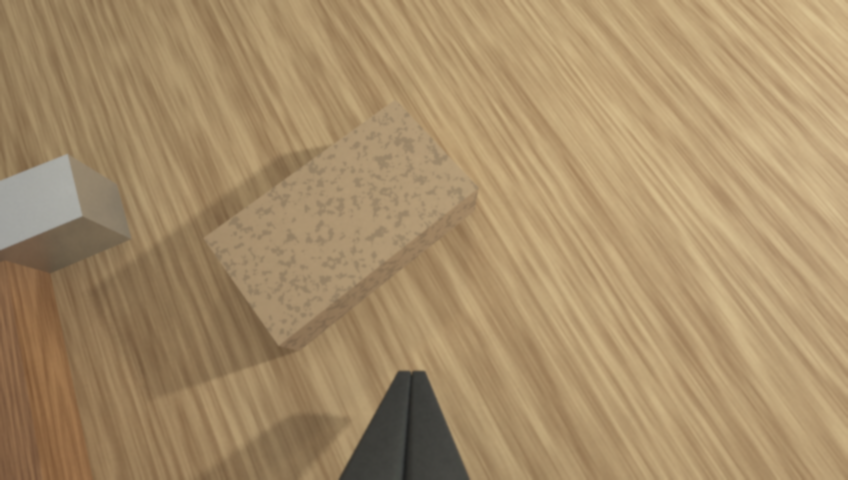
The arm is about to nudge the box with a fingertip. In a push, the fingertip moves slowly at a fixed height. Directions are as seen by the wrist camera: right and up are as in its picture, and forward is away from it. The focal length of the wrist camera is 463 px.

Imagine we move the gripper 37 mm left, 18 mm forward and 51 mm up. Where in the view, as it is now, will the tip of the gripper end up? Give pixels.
(310, 220)

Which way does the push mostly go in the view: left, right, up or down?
up

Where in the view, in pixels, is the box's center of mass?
(348, 223)

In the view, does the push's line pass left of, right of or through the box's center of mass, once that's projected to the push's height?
Left of it

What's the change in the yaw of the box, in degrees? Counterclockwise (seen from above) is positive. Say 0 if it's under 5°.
-32
